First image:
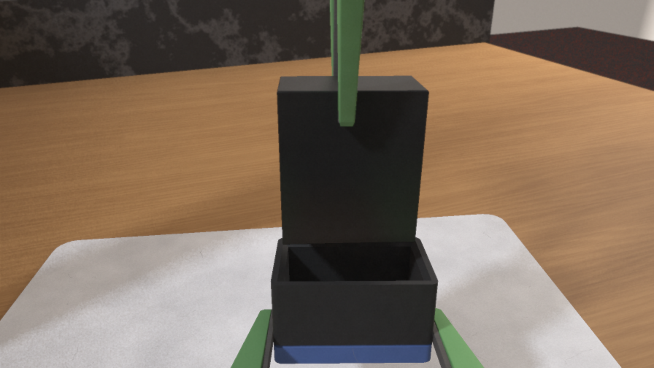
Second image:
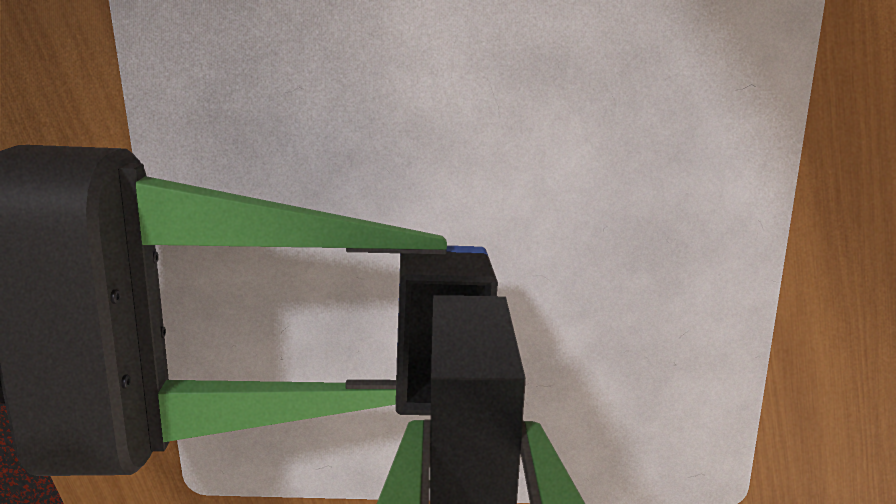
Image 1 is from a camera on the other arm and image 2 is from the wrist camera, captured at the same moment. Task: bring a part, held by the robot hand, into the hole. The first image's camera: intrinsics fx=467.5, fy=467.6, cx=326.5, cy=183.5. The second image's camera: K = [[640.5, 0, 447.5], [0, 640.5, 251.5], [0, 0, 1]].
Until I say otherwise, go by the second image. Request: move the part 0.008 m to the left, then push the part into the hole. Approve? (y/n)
No. Swing the part's rear end 3° to the right, pivoting on its leading end. Twist it 2° clockwise, as seen from its rear end. Then make that move, and push it straight in.

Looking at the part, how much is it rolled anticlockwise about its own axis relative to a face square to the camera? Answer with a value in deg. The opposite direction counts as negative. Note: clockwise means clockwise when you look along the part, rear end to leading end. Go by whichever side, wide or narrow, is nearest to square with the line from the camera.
-6

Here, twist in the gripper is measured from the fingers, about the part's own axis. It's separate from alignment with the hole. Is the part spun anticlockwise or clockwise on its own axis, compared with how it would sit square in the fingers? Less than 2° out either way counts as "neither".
neither

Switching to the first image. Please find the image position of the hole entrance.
[351, 258]

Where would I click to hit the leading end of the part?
[346, 226]

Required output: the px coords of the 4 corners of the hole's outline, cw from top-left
[288, 242], [411, 241], [424, 277], [283, 278]

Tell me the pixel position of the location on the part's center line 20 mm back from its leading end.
[347, 179]

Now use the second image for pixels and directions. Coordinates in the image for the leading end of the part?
[467, 357]

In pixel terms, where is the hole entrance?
[445, 348]

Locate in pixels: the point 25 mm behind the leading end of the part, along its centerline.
[470, 395]

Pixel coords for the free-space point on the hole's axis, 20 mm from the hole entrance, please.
[448, 376]

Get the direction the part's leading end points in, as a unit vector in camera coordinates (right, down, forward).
[-0.01, -0.33, 0.94]

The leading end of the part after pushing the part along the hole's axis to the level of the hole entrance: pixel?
[465, 344]

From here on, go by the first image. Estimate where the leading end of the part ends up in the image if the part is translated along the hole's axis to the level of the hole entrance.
[345, 249]

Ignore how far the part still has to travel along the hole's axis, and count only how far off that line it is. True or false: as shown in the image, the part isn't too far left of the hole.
False

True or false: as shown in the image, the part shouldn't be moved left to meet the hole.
True
